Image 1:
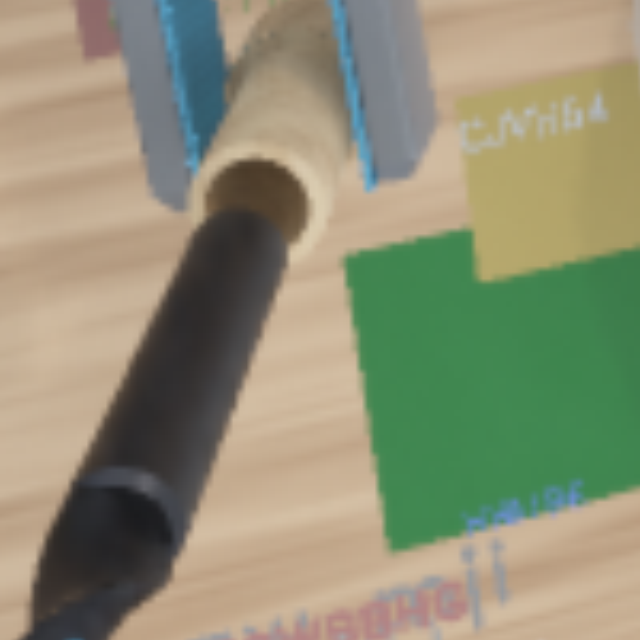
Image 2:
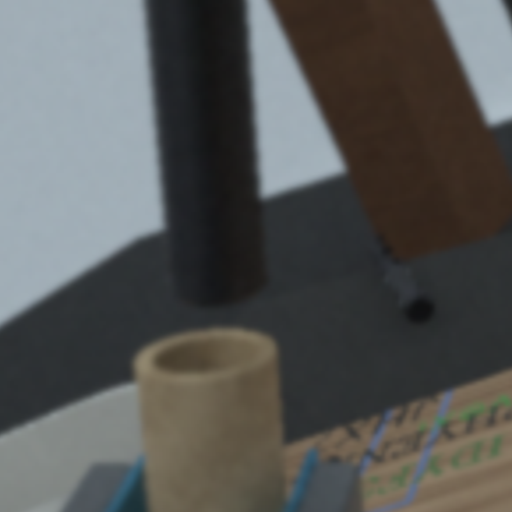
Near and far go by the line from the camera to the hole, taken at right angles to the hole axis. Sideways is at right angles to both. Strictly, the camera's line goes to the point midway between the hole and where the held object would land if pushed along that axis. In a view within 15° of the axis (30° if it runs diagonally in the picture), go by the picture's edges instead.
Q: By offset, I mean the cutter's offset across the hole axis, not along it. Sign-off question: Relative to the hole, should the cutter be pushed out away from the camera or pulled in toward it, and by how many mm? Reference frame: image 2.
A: In toward the camera, 1.1 mm
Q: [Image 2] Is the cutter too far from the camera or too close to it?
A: Too far from the camera, by 1.1 mm.
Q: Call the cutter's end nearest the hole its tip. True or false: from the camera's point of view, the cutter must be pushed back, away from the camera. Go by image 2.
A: False
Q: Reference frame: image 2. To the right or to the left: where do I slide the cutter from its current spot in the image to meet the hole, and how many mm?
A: To the left, 1.3 mm
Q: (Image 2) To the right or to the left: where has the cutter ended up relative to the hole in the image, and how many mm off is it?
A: To the right, 1.3 mm
